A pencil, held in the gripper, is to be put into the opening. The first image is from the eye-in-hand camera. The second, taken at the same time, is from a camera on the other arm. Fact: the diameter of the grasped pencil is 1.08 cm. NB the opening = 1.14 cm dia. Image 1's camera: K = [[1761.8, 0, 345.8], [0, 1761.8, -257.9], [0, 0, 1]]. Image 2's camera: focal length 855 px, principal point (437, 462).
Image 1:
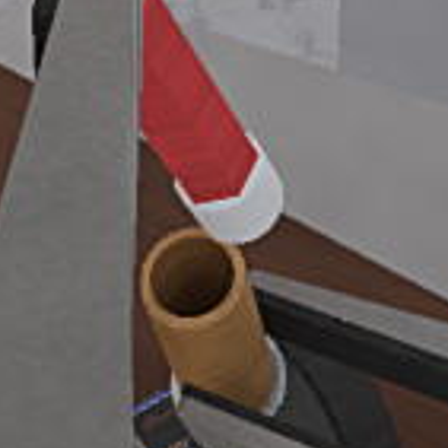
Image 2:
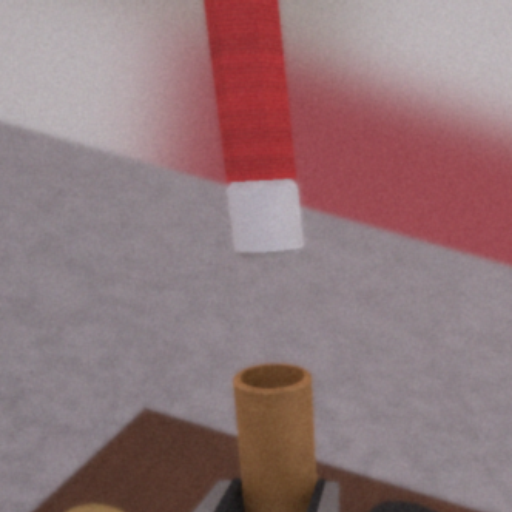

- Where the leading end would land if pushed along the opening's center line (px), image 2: (279, 397)
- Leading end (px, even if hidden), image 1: (242, 204)
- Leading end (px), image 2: (270, 255)
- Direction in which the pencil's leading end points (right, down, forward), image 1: [0.24, 0.62, 0.75]
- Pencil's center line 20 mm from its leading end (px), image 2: (254, 118)
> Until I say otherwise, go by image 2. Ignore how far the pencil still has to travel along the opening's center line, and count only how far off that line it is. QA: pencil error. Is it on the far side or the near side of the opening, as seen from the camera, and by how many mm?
Near side, 10.0 mm
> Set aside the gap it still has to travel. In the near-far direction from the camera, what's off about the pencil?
It's too near the camera.
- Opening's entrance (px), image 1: (192, 276)
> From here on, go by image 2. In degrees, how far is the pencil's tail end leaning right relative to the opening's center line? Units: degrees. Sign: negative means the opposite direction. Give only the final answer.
-3
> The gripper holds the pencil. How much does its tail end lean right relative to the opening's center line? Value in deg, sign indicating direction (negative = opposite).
-3
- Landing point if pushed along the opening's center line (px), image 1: (265, 286)
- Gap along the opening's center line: 24.5 mm
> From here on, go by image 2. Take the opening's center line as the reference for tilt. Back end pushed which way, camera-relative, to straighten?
Toward the camera.
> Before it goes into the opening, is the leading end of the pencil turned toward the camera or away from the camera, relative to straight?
toward
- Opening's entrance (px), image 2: (272, 376)
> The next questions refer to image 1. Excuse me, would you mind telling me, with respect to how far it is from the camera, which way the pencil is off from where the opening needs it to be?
Too near the camera
